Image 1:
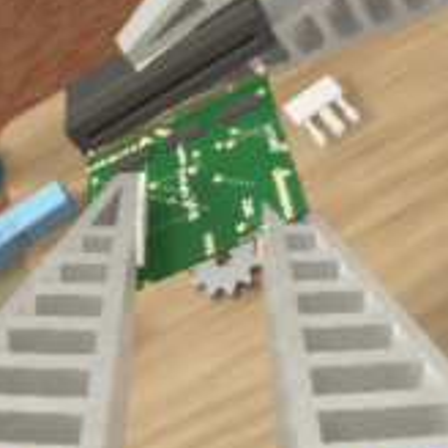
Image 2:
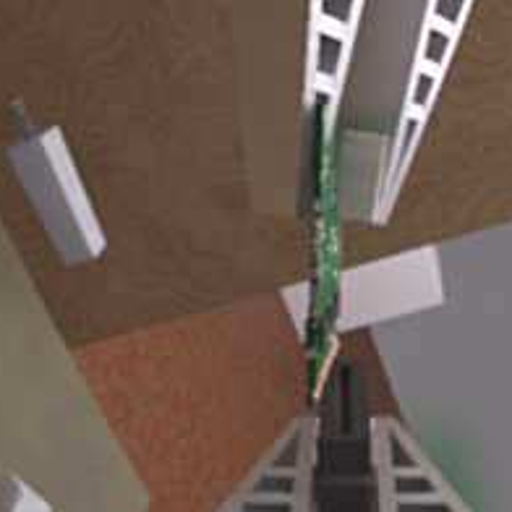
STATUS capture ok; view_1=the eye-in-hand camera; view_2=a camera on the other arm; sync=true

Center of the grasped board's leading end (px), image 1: x=175, y=113
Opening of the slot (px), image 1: x=169, y=89
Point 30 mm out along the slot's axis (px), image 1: x=182, y=161
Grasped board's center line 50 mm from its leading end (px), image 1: x=191, y=247
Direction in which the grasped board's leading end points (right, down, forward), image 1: [-0.06, -0.45, 0.89]
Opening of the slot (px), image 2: x=344, y=393
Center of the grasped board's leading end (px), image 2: x=323, y=374
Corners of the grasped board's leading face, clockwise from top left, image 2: x=330, y=348, x=337, y=348, x=314, y=407, x=305, y=406
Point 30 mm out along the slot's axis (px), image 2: x=344, y=252
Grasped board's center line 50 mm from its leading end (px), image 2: x=332, y=134
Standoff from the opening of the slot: 0.0038 m
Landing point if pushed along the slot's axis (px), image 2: x=323, y=391
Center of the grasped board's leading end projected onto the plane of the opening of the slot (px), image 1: x=173, y=105
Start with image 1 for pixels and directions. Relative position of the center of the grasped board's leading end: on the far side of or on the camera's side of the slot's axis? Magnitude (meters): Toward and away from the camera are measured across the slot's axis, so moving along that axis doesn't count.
Far side, 0.0047 m
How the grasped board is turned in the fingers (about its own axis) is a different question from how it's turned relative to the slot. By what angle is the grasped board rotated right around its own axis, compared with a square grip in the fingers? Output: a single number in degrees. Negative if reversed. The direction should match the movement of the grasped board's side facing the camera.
-27.0
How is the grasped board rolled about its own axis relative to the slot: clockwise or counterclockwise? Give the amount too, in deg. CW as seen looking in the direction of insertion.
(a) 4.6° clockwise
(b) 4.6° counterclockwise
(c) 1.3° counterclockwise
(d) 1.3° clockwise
a
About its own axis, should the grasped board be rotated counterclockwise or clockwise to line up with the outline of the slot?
Counterclockwise
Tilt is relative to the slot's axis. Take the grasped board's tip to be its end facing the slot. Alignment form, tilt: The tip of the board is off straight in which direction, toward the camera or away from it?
The tip is off straight by 1.6° away from the camera.
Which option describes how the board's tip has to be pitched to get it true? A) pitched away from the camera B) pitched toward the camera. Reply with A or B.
B
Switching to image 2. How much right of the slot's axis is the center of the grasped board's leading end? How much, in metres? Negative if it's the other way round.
-0.0044
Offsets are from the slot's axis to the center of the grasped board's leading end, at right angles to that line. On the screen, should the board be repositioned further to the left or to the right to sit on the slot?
It should be repositioned further to the right.
